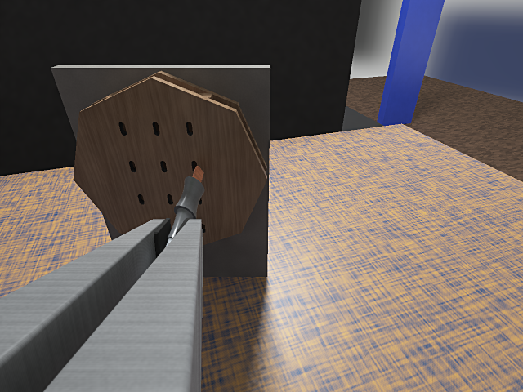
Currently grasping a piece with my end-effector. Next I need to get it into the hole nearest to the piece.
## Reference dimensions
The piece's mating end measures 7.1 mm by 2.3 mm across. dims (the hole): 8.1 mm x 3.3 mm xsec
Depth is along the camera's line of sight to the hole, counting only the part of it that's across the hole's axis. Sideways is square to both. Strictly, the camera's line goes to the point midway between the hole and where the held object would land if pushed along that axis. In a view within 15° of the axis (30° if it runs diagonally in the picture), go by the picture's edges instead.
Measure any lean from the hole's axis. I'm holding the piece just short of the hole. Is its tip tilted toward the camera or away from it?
Toward the camera.
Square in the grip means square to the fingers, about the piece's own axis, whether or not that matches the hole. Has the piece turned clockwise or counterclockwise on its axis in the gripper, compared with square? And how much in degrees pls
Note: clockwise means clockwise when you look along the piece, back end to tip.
counterclockwise, 27°
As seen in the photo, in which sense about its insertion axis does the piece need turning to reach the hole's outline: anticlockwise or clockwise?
clockwise
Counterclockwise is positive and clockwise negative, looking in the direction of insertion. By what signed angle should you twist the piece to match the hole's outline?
-26°
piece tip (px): [199, 169]
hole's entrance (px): [194, 166]
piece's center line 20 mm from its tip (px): [192, 192]
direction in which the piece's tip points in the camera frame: [0.07, -0.71, 0.70]
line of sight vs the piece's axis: 43°
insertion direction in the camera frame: [0.00, -0.54, 0.84]
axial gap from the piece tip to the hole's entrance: 0.0018 m
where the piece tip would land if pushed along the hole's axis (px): [200, 168]
